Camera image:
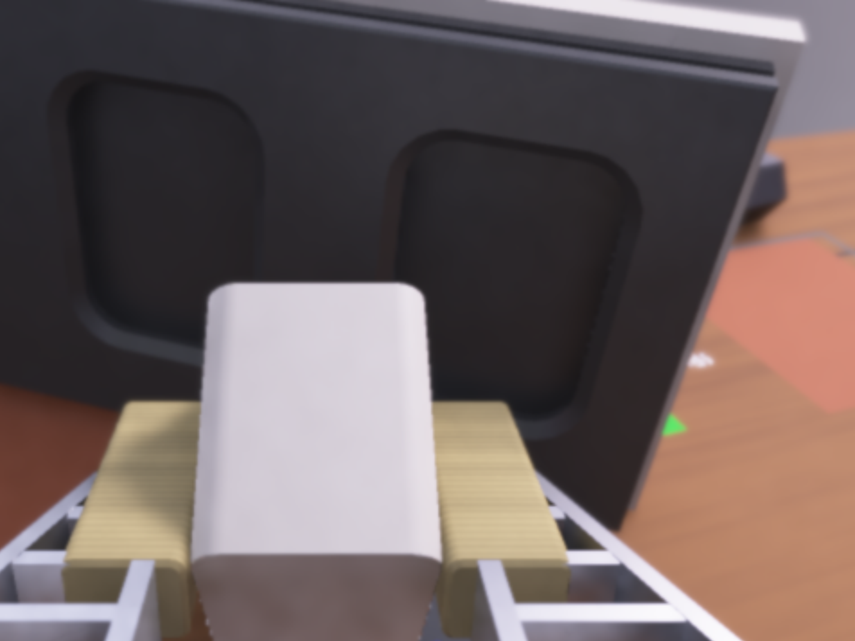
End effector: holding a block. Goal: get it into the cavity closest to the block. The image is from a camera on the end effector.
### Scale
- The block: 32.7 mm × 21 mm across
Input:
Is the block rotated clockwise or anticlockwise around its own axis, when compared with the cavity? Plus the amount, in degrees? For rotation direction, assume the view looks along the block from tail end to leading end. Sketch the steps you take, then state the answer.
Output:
Across its leading end, its midline runs from (220,376) to (411,376)
Matched to the cavity, that would run from (220,377) to (411,376)
So it's rolled about 0°
So: 0°
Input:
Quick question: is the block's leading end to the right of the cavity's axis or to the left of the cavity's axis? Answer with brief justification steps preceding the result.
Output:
Leading end at (316,376), cavity at (491,298)
Gap along the axis ≈ 29.6 mm
Pushed straight in, it lands at (381,255)
Its miss has a component of 118.1 px to the left
Scale that way ≈ 7.54 px/mm
Offset = 118.1 / 7.54 = 15.7 mm
So: left
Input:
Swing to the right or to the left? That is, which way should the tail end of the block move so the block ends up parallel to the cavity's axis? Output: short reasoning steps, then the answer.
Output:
Leading end at (316,376)
20 mm back along its center line: (316,546)
If it were straight, that would be at (253,493)
The difference has a component of 75.8 px to the right
At about 10.34 px/mm, that's 75.8 / 10.34 = 7.3 mm
Its tail end leans asin(7.3 / 20) = 21° that way, so its leading end points to the left
So: left
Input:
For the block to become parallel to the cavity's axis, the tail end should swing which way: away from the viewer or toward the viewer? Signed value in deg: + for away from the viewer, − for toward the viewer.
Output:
-18
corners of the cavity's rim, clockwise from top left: (406,137), (637,176), (564,437), (376,395)
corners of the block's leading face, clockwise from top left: (205,282), (426,282), (400,448), (231,448)
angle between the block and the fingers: 33°
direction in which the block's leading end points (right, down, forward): [0.00, -0.87, 0.50]
